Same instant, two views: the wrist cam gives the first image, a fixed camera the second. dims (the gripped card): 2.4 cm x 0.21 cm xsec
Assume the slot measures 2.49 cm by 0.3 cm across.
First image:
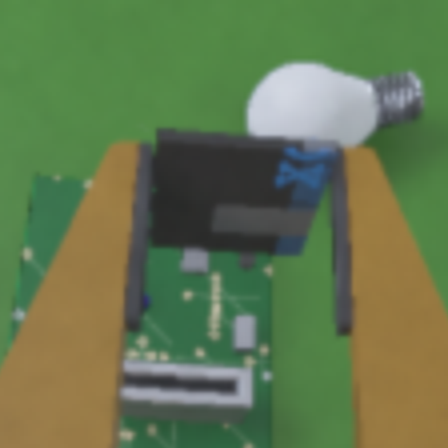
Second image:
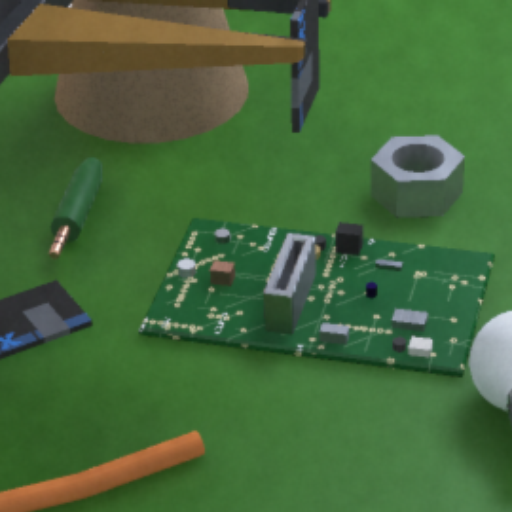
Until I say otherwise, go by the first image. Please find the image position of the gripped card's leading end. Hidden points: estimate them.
x=225, y=247

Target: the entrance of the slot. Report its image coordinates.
x=178, y=382

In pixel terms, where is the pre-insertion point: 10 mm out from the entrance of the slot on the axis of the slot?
x=181, y=367

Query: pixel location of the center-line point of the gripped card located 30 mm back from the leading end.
x=246, y=148

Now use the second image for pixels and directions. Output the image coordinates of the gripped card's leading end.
x=305, y=110

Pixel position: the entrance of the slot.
x=289, y=263

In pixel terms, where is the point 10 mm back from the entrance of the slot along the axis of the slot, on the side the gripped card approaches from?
x=289, y=234

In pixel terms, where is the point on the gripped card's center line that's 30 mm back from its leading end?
x=304, y=5

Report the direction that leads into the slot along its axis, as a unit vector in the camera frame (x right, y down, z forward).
[0.03, 0.71, 0.70]

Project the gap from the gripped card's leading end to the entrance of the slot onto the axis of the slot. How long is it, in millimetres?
52.9 mm

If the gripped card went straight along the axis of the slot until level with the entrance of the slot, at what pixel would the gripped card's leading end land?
x=307, y=273

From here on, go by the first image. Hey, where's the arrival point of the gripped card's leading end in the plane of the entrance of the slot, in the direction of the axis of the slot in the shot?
x=198, y=356

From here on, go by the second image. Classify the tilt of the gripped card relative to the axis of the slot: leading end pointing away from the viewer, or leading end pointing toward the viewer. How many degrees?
Toward, 1 degree

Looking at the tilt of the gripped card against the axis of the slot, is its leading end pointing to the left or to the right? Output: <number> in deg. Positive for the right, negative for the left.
0

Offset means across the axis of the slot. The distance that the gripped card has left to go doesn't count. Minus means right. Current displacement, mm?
-5.0 mm

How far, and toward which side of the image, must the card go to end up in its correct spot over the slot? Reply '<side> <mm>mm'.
left 5.0mm

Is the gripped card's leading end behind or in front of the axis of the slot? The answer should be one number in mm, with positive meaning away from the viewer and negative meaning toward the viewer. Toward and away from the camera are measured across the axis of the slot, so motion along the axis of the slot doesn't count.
-5.3

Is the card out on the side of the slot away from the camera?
No

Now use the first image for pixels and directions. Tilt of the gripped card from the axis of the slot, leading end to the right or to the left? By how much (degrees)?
Right, 1 degree
